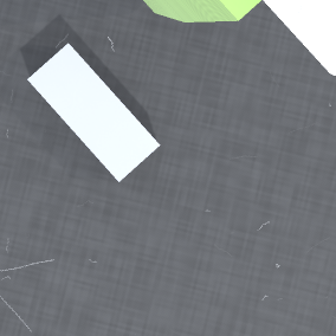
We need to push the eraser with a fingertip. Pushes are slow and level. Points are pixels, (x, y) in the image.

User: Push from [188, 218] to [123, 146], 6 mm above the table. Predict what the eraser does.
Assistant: It slides along with almost no turn.
